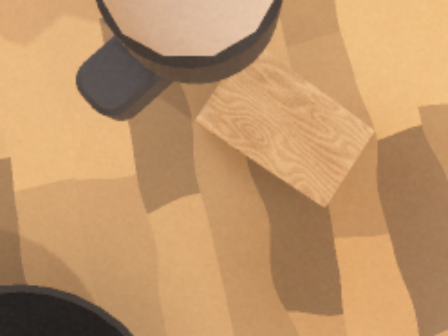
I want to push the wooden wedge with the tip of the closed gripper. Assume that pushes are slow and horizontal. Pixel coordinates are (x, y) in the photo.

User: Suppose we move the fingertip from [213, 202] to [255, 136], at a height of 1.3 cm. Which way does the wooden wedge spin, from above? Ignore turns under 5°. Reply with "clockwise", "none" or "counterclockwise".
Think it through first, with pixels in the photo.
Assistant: In the photo, it goes mostly up.
The center of mass is at [269, 115].
The push's line passes through the center of mass.
Pushing up, through the center of mass, slides it with almost no turn.
Answer: none
